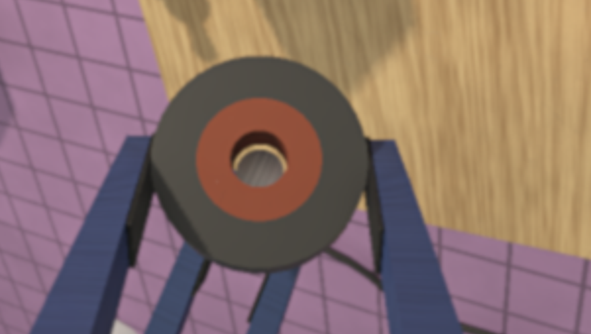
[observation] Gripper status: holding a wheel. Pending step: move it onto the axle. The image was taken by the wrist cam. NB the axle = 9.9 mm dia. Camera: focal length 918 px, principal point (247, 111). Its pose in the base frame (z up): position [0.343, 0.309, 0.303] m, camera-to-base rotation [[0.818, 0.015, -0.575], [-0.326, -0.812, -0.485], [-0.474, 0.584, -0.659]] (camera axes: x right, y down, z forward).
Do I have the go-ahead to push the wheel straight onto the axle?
Yes. It's lined up and straight, so guide it straight on.
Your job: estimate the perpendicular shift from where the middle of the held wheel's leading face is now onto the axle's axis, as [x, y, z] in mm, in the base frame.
[-0.1, 0.1, -0.1]
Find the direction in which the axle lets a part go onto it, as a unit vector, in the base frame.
[-0.52, -0.70, -0.50]
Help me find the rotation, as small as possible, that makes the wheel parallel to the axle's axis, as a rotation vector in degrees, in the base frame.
[0, 0, 0]
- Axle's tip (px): (260, 172)
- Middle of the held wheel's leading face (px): (260, 171)
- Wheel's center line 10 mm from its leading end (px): (259, 161)
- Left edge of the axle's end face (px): (236, 172)
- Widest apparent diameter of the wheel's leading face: 203 px
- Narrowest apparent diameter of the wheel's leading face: 198 px
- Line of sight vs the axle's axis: 12 degrees
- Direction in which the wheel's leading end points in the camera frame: [0.03, 0.27, 0.96]
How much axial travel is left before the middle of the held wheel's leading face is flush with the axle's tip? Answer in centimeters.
Unclear from nearly end-on: probably 0.00 to 0.50 cm. A look from the side would help.
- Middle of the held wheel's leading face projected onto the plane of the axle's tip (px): (260, 173)
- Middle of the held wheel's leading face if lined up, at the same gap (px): (259, 171)
